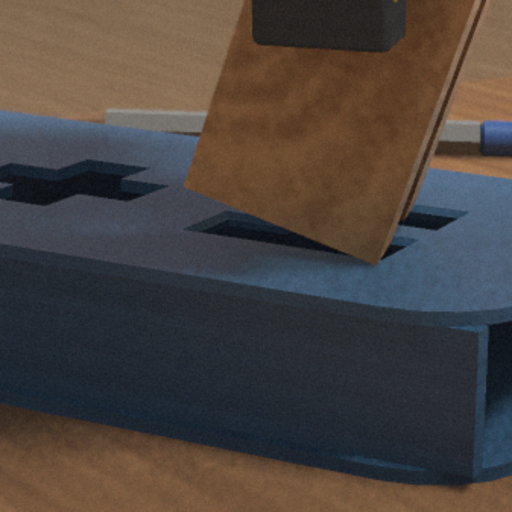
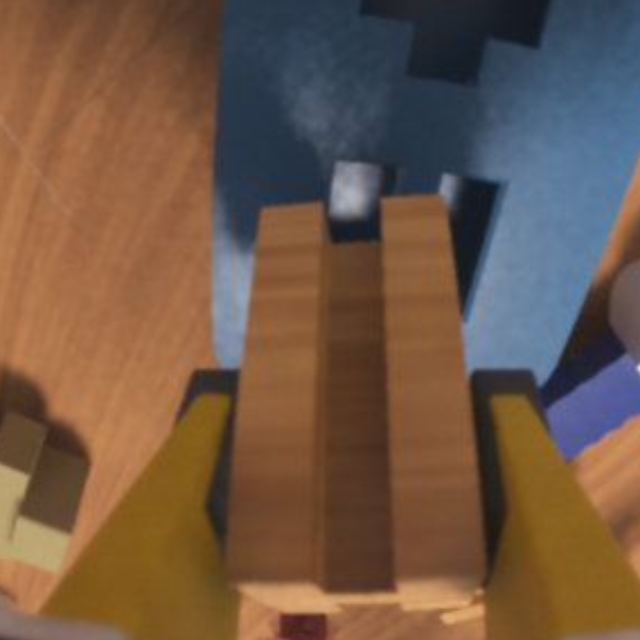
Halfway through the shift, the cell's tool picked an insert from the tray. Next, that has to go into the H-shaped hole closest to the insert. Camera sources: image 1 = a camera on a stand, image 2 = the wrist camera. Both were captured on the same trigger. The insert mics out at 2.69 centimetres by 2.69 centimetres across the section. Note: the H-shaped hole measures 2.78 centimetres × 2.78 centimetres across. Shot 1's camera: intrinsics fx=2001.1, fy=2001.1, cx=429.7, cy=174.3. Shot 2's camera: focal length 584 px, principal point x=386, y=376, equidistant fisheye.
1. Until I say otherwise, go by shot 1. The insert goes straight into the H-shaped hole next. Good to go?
No. Swing the insert's tail end 16.8° to the left and 9.1° further from the camera, pivoting on its leading end. Turn it 14.2° clockwise, as seen from its tail end. Shift the insert 3 mm to the right and 8 mm further from the camera. Then slide it straight in.

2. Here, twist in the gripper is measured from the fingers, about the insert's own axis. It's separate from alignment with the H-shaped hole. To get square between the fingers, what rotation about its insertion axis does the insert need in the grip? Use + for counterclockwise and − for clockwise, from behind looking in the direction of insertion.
-3.5°

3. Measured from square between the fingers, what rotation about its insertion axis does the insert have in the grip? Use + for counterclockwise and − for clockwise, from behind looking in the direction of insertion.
3.5°

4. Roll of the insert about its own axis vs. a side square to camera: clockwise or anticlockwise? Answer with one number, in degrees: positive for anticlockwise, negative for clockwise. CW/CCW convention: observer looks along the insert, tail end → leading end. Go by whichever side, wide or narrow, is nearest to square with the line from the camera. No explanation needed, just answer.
-7.2

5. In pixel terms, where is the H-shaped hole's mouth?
x=329, y=220

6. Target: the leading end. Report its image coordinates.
x=305, y=193

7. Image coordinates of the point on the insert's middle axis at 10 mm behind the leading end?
x=328, y=127

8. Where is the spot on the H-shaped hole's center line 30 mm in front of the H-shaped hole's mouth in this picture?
x=335, y=5

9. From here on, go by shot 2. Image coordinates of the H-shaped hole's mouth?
x=406, y=246

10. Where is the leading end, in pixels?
x=360, y=259

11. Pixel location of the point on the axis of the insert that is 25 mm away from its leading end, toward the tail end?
x=361, y=396

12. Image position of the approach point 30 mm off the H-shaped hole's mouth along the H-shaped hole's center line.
x=434, y=358

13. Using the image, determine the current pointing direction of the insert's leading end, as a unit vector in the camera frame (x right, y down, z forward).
[-0.03, -0.87, 0.49]

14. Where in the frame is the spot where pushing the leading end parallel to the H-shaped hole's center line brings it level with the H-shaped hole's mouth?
x=358, y=243

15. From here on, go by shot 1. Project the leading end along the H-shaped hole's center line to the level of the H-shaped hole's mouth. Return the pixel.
x=304, y=233

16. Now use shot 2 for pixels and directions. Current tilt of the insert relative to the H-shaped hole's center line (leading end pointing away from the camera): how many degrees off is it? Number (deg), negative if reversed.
-18.1

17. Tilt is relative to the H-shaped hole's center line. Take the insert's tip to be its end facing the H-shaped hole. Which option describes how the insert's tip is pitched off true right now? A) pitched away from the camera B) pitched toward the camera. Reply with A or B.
B
